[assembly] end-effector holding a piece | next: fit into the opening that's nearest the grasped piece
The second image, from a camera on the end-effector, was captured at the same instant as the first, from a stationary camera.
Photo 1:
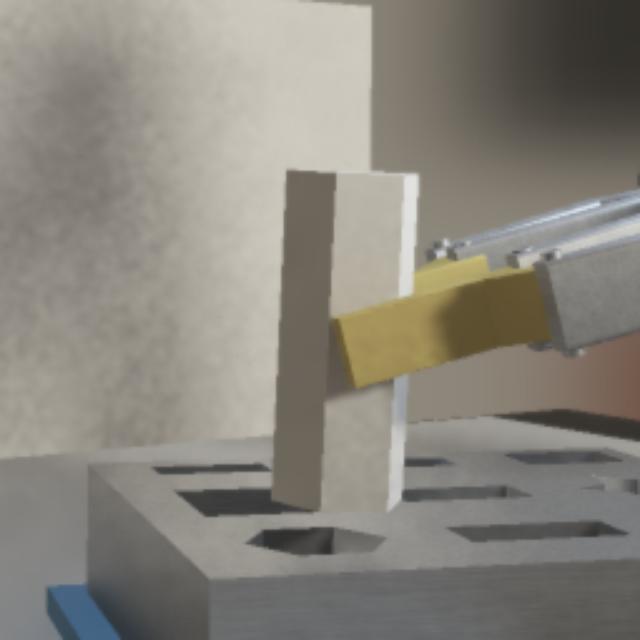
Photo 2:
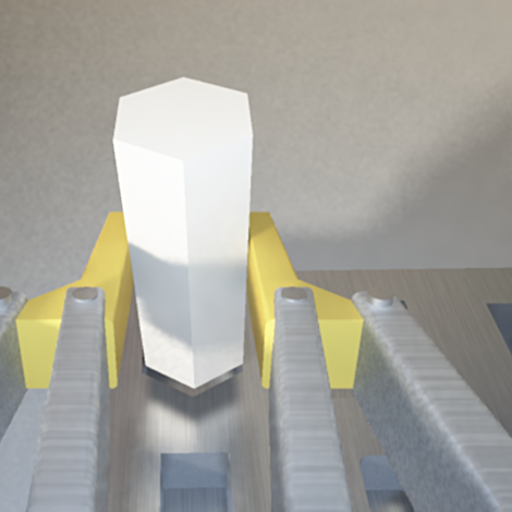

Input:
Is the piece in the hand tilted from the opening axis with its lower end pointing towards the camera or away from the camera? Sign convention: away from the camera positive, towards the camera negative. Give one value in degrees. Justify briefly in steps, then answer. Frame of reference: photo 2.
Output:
If it were straight, the piece would be seen about 39° from end-on
It's seen about 37° from end-on
Its back end leans 39 - 37 = 2° towards the camera, so its lower end points away from the camera
Answer: 2
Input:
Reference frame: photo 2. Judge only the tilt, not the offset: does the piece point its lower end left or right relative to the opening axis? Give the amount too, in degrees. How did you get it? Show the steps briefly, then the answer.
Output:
Lower end at [194, 341]
50 mm back along its center line: [187, 201]
If it were straight, that would be at [195, 198]
The difference has a component of 7.9 px left
At about 4.55 px/mm, that's 7.9 / 4.55 = 1.7 mm
Its back end leans asin(1.7 / 50) = 2° that way, so its lower end points right
Answer: 2 degrees right
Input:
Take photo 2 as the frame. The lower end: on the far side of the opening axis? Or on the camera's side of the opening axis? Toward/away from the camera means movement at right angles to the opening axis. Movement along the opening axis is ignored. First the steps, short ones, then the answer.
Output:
Photo 2: lower end at [194, 341], opening at [191, 348]
Photo 1: lower end at [337, 499], opening at [316, 540]
Let g be the gap along the axis, d the offset away from photo 2's camera, and s the offset to the right in photo 2
s ≈ 0.6 mm
In photo 2 it looks 1.8 mm out along the axis: 0.62 g + 0.79 d = 1.8
In photo 1 it looks 9.0 mm out along the axis: 0.98 g - 0.05 d + 0.19 s = 9.0
Solving: g = 8.8 mm, d = -4.7 mm
Answer: camera's side
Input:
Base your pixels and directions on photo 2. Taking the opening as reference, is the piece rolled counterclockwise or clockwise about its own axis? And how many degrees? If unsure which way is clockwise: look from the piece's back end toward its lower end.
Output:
1 degree clockwise
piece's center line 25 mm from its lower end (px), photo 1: [342, 386]
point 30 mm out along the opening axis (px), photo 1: [318, 404]
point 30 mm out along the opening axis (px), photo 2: [192, 275]
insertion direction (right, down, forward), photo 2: [0.00, 0.73, 0.68]
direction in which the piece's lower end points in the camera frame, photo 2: [0.03, 0.72, 0.70]
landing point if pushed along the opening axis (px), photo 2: [193, 361]
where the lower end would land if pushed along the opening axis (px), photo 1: [336, 539]
